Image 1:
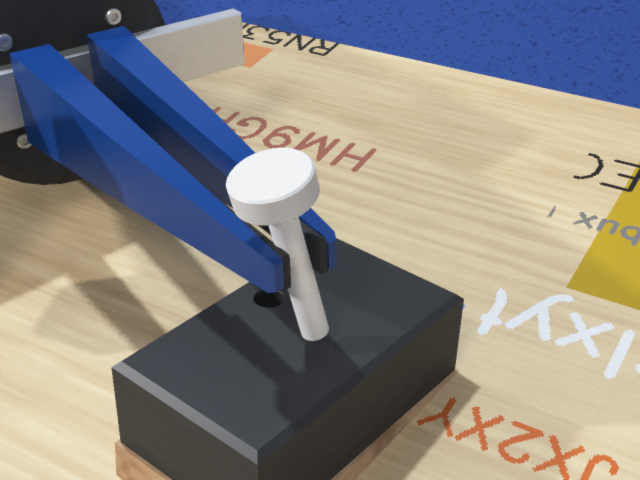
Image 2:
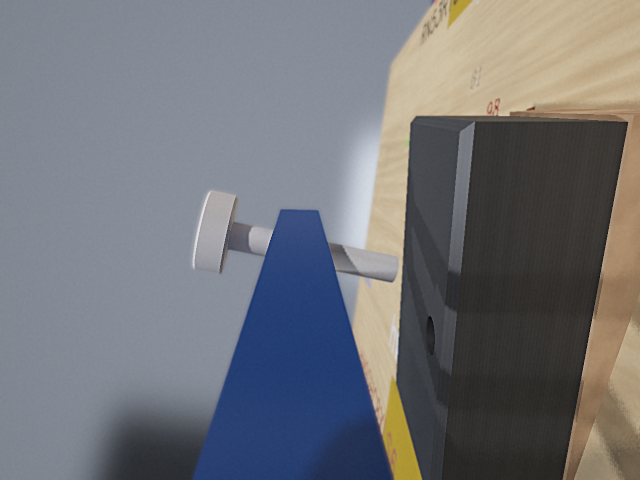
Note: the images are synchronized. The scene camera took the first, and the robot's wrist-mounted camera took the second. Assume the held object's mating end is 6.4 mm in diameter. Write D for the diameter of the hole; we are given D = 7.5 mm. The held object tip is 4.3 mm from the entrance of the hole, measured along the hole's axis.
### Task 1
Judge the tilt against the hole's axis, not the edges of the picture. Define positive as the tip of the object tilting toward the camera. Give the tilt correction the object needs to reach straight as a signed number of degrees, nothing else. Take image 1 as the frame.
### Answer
7

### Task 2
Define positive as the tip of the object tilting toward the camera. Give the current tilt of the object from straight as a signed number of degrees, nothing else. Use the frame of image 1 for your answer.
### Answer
-7

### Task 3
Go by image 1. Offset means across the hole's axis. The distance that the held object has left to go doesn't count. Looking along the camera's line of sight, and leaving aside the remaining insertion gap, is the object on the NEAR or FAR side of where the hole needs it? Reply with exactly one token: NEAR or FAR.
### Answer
NEAR

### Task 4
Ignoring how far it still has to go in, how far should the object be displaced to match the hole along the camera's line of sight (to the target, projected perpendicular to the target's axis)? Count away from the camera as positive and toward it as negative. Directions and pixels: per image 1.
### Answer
+18.3 mm
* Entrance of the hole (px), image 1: x=268, y=298
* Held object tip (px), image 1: x=315, y=330
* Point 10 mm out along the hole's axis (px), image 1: x=268, y=264
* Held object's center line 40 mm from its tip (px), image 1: x=275, y=193
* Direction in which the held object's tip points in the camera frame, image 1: [0.20, 0.75, 0.63]
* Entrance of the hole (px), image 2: x=429, y=335
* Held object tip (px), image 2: x=393, y=269
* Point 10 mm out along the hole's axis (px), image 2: x=379, y=335
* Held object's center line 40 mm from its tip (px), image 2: x=224, y=234
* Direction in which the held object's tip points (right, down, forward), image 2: [0.97, 0.21, 0.15]
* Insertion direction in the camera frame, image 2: [1.00, 0.00, 0.00]
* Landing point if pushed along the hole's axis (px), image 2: x=412, y=269
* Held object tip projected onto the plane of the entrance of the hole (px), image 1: x=314, y=345
